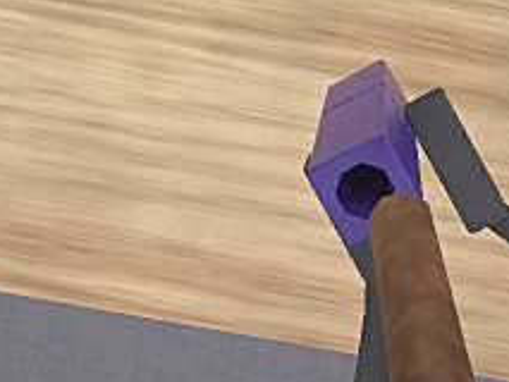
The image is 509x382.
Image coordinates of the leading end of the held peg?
(401, 221)
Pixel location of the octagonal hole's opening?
(365, 191)
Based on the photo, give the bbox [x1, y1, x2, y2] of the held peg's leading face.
[369, 192, 433, 249]
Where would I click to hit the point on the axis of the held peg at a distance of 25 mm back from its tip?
(427, 354)
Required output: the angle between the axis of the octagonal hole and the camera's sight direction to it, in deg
22°
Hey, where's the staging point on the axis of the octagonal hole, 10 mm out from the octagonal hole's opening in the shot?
(363, 218)
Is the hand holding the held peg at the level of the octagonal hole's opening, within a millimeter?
No
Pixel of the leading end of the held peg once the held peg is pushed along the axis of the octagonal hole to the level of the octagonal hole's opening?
(398, 170)
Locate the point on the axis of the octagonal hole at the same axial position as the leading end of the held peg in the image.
(361, 245)
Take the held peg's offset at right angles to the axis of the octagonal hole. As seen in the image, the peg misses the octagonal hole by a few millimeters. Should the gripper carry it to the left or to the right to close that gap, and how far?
To the left, 5.2 mm
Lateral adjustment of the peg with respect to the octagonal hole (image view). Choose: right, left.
Left
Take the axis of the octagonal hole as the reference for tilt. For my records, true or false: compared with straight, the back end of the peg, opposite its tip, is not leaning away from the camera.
False
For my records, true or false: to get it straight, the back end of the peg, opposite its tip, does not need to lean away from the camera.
True
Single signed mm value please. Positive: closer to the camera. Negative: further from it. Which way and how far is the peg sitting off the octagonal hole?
3.5
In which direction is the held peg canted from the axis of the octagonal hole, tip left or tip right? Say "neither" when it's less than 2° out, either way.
Left
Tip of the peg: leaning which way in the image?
Left
